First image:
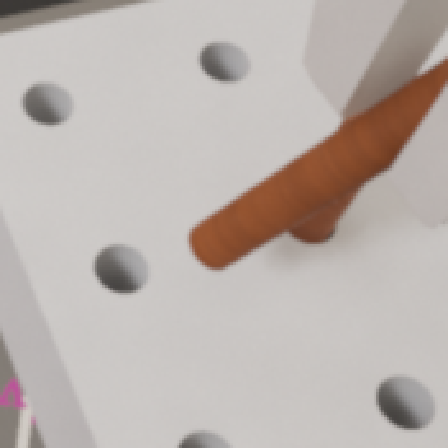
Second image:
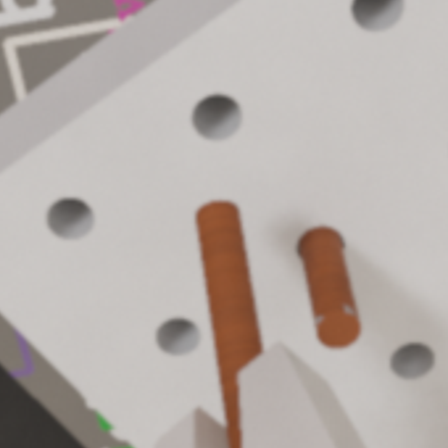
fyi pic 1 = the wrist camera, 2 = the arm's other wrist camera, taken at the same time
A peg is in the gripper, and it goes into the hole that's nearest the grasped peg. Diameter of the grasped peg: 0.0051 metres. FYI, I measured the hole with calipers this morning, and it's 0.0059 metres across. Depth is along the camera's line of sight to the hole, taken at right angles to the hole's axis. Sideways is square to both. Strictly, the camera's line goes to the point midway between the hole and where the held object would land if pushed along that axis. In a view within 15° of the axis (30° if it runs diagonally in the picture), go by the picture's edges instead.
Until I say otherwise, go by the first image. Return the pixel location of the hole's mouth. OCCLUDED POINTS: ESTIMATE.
[121, 268]
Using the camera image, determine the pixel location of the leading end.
[210, 246]
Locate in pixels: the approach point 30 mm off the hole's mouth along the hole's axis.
[193, 109]
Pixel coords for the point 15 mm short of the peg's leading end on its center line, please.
[314, 180]
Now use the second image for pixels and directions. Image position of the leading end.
[217, 214]
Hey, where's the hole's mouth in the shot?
[217, 117]
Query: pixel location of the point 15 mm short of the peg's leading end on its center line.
[235, 324]
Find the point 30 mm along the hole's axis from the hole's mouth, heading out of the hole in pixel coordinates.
[233, 254]
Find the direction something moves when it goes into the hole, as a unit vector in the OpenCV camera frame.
[-0.02, -0.60, 0.80]
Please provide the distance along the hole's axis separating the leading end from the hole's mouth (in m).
0.0102
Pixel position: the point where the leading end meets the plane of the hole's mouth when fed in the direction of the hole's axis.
[212, 171]
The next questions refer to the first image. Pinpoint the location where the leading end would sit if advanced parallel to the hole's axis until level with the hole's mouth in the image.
[184, 293]
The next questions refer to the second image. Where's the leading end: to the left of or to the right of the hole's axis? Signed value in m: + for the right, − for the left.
-0.0012
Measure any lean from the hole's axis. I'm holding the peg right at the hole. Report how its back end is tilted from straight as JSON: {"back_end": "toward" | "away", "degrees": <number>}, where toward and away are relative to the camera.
{"back_end": "away", "degrees": 21}
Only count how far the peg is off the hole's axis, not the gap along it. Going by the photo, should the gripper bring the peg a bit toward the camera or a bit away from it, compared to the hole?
A bit toward the camera, 6.7 mm.
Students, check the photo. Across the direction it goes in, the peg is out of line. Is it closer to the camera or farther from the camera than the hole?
Farther
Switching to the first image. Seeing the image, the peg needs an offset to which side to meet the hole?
The left
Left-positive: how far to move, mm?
6.8 mm
